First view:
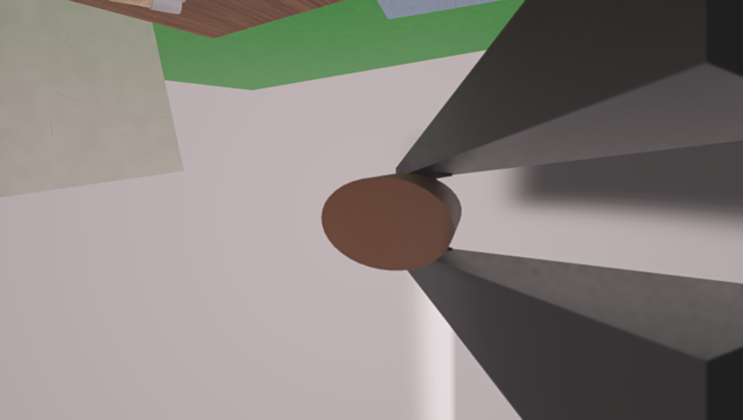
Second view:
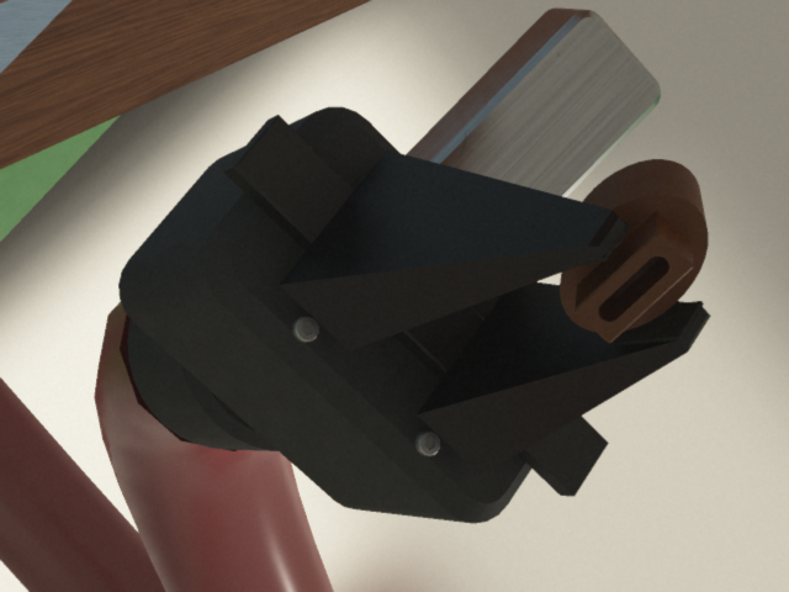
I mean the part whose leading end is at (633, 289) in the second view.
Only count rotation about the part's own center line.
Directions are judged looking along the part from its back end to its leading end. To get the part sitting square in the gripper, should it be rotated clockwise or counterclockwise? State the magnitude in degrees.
Counterclockwise, 6 deg

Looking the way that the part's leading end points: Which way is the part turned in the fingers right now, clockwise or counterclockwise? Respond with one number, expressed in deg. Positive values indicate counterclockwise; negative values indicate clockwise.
-6

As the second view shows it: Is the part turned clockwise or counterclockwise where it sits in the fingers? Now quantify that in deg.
Counterclockwise, 6 deg
